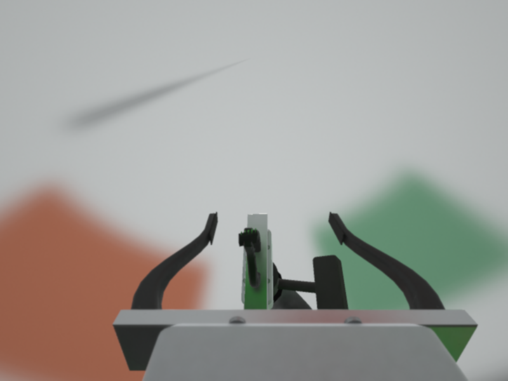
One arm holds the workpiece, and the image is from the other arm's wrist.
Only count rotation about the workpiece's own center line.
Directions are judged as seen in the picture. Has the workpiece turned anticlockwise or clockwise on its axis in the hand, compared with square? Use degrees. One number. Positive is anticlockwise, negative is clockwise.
+16
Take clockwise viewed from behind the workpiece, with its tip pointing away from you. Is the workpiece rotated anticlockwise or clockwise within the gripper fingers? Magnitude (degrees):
clockwise, 16°
